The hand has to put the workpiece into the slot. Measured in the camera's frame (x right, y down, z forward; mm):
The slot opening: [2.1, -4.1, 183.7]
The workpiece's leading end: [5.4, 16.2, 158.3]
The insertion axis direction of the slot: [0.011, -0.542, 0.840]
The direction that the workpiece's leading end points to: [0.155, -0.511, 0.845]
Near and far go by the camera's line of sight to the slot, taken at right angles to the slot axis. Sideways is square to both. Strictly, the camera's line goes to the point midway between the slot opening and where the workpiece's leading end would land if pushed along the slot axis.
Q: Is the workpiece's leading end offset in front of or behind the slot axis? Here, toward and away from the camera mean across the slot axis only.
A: Behind
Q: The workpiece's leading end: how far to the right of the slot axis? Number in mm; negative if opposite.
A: 4
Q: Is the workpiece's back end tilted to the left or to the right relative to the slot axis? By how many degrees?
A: 8.3 degrees left
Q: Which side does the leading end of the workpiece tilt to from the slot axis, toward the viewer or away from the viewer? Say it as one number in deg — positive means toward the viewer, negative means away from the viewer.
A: -1.9
